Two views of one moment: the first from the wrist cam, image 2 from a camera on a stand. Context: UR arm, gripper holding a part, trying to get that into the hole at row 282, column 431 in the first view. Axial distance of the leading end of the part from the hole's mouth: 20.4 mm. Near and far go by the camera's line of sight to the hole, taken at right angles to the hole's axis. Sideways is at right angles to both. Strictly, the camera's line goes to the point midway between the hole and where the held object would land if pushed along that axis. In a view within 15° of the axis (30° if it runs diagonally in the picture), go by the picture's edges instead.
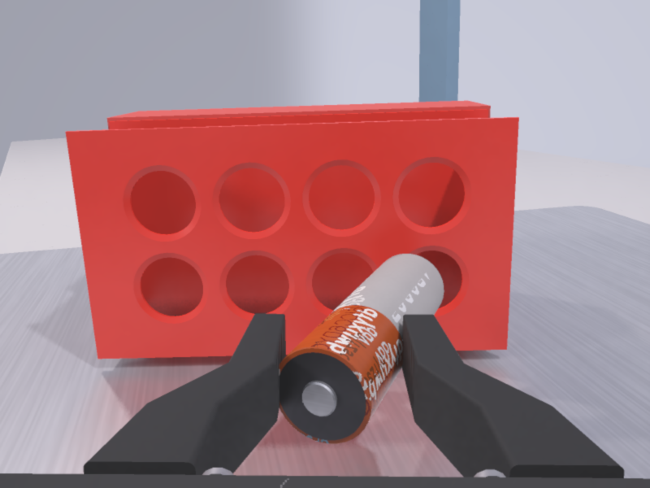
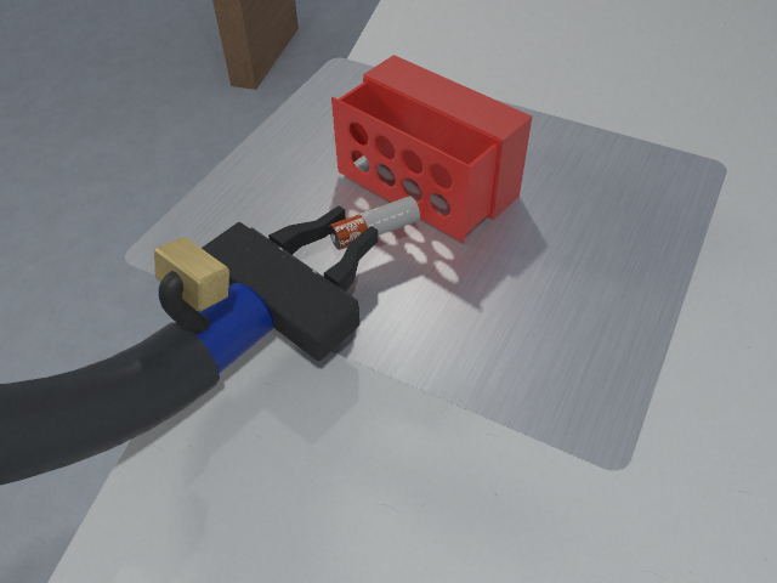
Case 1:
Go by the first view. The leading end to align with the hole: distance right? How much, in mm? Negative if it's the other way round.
6.9

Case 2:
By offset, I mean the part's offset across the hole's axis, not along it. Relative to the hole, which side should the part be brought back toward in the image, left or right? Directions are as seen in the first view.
Right

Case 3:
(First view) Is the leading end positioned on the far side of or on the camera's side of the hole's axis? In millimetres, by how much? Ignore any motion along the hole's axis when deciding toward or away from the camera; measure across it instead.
9.0 mm to the camera's side

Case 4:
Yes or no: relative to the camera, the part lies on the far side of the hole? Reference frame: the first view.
No

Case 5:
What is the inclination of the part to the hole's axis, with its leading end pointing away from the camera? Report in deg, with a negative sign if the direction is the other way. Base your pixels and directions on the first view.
9

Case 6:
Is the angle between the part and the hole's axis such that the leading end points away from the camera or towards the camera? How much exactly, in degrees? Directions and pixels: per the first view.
9° away
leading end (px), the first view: (409, 287)
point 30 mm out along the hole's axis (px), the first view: (447, 316)
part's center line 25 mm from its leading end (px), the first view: (385, 316)
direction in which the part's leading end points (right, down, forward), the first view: [0.38, -0.24, 0.89]
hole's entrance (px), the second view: (439, 205)
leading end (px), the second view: (413, 208)
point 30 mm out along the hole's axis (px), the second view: (415, 225)
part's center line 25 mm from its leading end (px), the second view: (386, 218)
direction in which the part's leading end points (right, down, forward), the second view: [0.88, -0.36, 0.31]
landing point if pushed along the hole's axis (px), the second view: (429, 195)
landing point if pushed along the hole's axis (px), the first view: (401, 266)
